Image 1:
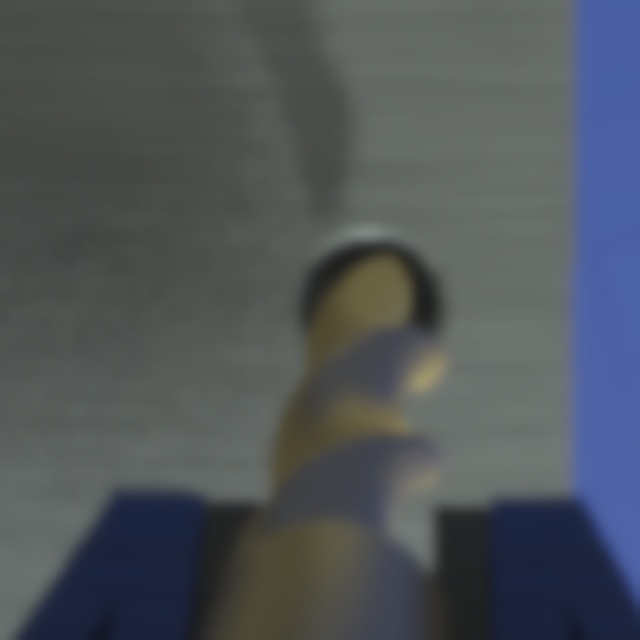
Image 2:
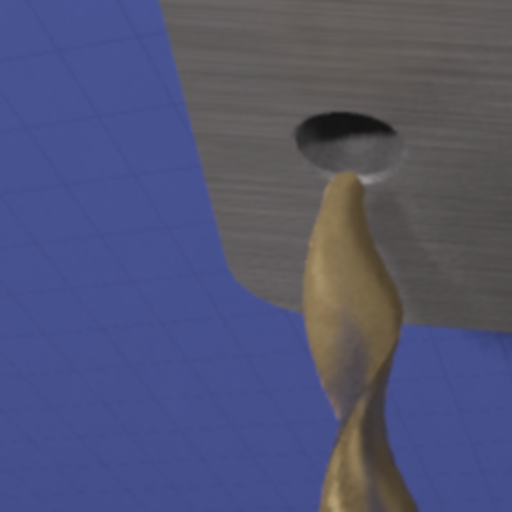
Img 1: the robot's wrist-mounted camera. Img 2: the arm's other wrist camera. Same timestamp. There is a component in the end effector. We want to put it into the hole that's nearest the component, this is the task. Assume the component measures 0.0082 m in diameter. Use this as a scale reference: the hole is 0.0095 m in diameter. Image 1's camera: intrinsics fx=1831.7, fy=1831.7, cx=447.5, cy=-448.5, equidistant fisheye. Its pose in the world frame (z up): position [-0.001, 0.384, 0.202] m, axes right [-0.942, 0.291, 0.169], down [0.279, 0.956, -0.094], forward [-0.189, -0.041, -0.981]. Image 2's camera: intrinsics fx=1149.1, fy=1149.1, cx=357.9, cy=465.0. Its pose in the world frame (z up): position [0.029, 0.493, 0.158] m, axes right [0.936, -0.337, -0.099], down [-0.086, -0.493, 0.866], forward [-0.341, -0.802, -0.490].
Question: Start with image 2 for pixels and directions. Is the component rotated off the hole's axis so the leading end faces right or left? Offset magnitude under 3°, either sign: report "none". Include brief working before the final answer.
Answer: Leading end at (343, 202)
20 mm back along its center line: (361, 409)
If it were straight, that would be at (318, 416)
The difference has a component of 41.4 px right
At about 12.58 px/mm, that's 41.4 / 12.58 = 3.3 mm
Its back end leans asin(3.3 / 20) = 9° that way, so its leading end points left
=> left
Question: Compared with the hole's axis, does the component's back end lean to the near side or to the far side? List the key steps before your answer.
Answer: If it were straight, the component would be seen about 58° from end-on
It's seen about 53° from end-on
Its back end leans 58 - 53 = 5° to the near side, so its leading end points to the far side
=> near side
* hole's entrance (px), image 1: (372, 306)
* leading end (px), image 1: (381, 317)
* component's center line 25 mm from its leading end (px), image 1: (363, 424)
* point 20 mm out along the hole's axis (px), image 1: (420, 356)
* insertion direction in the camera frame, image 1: [-0.17, 0.26, 0.95]
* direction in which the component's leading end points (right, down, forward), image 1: [0.00, 0.19, 0.98]
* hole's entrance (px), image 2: (348, 149)
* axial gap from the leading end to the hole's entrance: 5.3 mm
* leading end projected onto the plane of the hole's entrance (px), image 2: (350, 149)
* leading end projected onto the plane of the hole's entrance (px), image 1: (370, 306)
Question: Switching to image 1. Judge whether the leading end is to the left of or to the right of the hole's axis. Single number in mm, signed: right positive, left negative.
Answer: -0.1
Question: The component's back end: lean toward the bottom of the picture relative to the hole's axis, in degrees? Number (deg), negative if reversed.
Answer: +4
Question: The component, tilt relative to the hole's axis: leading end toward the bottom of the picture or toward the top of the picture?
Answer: up
